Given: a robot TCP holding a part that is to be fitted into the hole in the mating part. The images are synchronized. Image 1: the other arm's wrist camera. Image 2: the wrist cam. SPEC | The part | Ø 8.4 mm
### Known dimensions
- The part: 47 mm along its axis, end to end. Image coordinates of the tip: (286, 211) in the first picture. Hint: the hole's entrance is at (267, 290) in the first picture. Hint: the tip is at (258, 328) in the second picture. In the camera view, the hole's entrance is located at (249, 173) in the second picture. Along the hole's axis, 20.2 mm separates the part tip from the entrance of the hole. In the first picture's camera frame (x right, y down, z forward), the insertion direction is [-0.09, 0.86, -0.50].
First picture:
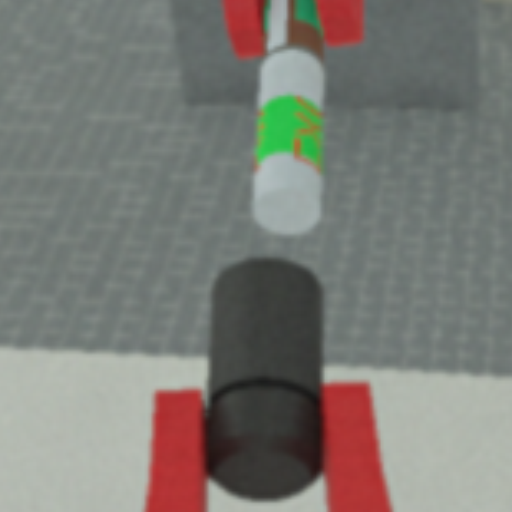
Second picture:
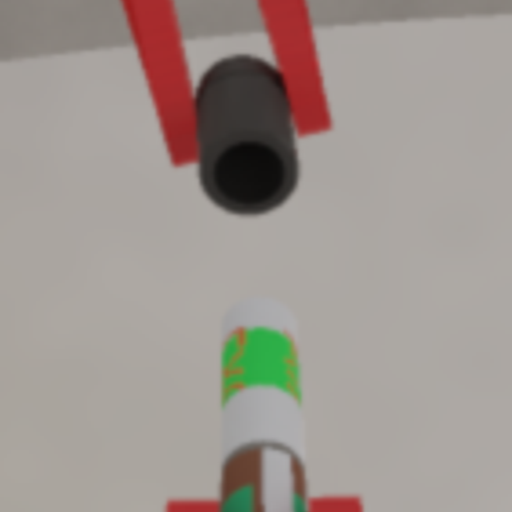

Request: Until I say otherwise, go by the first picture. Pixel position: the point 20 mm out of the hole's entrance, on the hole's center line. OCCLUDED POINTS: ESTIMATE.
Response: (270, 161)
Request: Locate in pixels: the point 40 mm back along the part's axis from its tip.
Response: (294, 9)
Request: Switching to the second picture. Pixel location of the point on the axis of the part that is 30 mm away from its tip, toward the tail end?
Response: (263, 499)
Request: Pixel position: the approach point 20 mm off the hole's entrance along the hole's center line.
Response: (256, 256)
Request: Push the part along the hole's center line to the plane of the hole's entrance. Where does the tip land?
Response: (251, 239)
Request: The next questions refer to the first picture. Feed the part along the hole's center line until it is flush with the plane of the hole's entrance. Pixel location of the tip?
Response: (285, 341)
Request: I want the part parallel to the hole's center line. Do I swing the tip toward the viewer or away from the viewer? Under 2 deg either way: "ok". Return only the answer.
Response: ok
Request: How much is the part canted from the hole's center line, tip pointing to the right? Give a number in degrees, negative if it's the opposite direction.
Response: -2
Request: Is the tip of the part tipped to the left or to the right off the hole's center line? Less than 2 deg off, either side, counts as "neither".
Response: neither
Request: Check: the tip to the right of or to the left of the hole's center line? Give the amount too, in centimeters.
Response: Right, 0.21 cm
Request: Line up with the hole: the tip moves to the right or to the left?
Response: Left
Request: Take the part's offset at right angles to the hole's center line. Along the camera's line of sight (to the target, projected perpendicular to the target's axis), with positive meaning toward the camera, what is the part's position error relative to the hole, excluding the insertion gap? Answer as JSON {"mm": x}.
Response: {"mm": -9.0}
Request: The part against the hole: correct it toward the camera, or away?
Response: toward the camera
